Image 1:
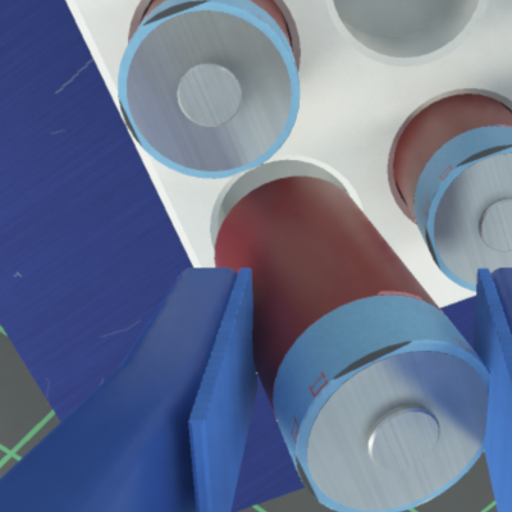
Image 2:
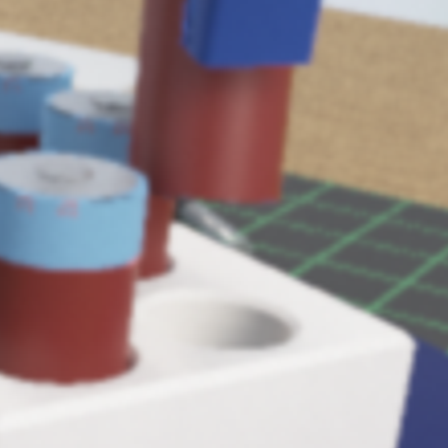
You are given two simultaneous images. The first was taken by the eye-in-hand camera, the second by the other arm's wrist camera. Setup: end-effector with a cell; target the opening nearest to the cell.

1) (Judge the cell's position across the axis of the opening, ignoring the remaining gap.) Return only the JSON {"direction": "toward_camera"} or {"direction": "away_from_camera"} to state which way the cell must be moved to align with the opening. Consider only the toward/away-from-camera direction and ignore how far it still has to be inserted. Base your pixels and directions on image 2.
{"direction": "away_from_camera"}

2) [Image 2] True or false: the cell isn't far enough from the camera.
True

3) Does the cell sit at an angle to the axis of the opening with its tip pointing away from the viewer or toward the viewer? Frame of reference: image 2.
toward

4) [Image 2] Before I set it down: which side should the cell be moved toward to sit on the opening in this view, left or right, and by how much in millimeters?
Right, 5 millimeters

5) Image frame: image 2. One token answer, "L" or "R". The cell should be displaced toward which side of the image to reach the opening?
R

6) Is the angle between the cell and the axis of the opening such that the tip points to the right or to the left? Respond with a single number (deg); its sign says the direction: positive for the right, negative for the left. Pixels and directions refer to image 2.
1

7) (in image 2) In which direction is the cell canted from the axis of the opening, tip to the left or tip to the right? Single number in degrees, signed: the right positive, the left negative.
1
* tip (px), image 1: (291, 247)
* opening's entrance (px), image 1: (288, 229)
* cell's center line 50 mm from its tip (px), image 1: (401, 434)
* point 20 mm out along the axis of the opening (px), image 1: (294, 274)
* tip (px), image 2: (202, 196)
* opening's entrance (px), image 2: (218, 318)
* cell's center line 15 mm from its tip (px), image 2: (211, 105)
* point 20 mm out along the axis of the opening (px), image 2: (232, 208)
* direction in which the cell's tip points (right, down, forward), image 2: [-0.09, 0.97, 0.22]
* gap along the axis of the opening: 22 mm
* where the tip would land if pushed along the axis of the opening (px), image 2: (187, 320)
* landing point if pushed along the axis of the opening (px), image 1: (285, 200)

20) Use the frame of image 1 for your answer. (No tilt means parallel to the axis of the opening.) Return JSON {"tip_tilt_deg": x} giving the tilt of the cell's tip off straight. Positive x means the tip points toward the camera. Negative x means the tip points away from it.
{"tip_tilt_deg": 5}
